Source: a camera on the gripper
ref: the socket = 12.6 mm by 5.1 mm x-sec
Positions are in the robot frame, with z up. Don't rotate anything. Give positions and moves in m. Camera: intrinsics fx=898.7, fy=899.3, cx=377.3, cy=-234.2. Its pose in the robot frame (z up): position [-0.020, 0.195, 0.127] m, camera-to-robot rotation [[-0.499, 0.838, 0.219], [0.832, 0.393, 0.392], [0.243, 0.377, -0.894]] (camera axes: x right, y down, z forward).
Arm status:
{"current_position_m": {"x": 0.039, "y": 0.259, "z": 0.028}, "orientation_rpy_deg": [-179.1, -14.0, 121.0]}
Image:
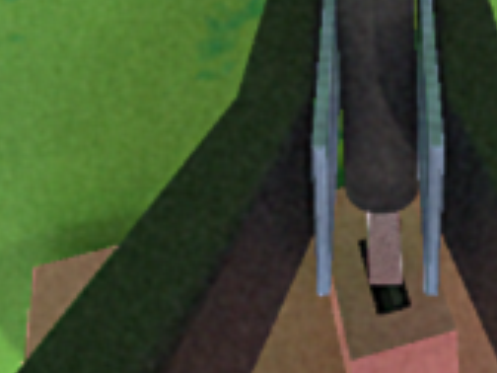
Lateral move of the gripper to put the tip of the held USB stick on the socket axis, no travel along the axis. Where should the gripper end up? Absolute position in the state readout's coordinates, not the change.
{"x": 0.039, "y": 0.259, "z": 0.027}
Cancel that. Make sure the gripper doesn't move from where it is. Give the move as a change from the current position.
{"x": 0.000, "y": 0.000, "z": 0.000}
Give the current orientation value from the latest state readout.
[-179.1, -14.0, 121.0]
